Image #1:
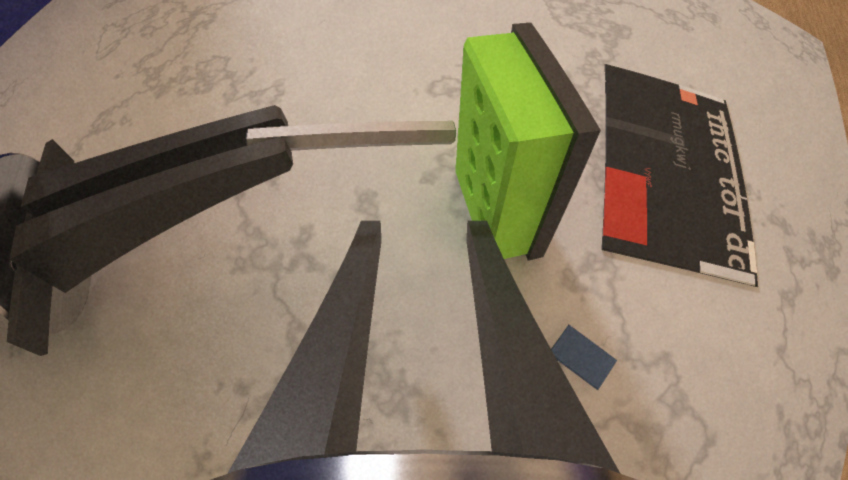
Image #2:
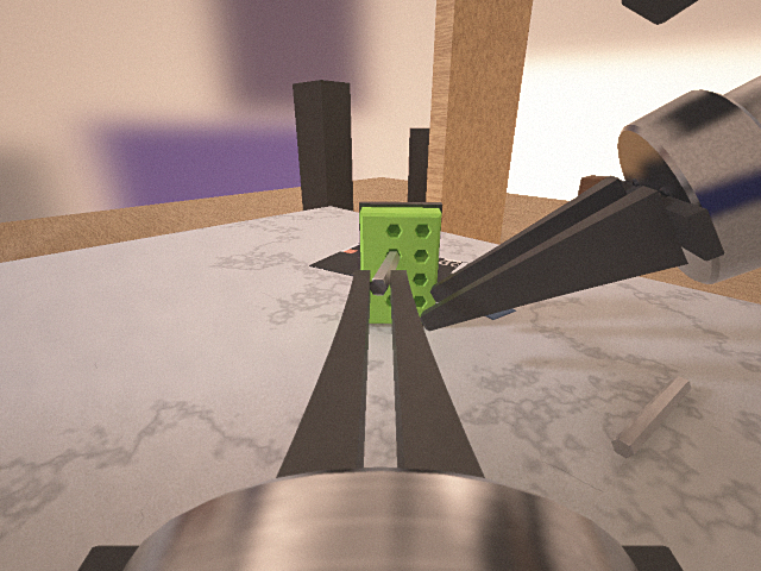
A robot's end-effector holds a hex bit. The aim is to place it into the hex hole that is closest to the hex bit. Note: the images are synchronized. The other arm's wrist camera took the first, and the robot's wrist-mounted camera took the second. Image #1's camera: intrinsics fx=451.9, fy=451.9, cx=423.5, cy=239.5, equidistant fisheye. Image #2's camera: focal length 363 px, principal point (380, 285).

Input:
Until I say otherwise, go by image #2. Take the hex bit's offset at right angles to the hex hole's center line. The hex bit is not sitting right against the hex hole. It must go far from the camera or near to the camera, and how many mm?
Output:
Far from the camera, by 1.6 mm.

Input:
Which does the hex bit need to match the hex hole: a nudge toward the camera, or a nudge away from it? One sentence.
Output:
It needs a nudge away from the camera.

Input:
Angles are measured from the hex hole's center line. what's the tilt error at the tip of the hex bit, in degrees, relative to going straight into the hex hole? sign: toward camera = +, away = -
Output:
-9°

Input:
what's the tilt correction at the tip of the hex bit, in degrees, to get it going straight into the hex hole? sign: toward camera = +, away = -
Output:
+9°

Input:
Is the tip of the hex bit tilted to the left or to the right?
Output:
The tip is tilted to the right.
